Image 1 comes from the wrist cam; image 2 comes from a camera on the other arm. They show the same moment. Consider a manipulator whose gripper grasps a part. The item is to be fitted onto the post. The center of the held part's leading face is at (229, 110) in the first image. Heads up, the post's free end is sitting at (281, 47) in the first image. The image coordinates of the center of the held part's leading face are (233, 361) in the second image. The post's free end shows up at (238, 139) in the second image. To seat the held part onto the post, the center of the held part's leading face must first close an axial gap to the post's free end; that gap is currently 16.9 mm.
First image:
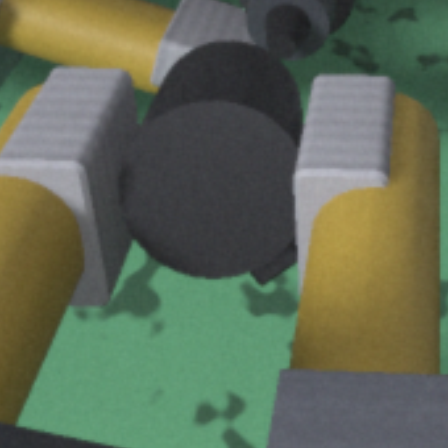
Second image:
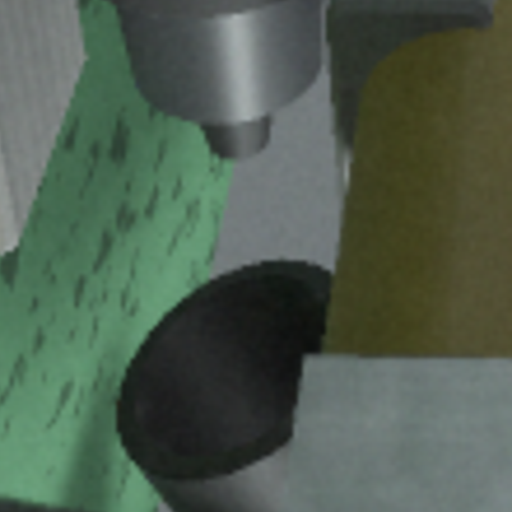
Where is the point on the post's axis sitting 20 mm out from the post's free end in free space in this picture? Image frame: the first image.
(260, 126)
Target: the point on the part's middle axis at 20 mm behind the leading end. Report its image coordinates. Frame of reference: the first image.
(220, 158)
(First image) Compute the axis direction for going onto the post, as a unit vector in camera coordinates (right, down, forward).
[0.04, -0.53, 0.85]
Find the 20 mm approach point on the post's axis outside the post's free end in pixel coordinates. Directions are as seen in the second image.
(263, 345)
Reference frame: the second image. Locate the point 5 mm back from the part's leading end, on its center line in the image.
(263, 405)
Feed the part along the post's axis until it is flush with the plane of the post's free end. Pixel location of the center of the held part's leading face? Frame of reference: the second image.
(209, 183)
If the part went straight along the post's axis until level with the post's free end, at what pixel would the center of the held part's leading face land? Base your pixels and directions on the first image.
(250, 45)
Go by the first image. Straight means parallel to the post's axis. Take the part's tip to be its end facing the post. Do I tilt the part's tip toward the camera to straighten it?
Yes.
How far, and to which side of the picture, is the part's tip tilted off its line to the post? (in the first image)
2° to the left
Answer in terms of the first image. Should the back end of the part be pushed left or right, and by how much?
Left, 2°
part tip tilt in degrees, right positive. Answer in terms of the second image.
-20
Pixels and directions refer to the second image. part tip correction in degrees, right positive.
20
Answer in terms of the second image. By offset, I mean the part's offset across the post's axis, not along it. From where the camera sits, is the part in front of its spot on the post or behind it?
in front
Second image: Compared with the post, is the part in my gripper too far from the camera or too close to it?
It's too close to the camera.
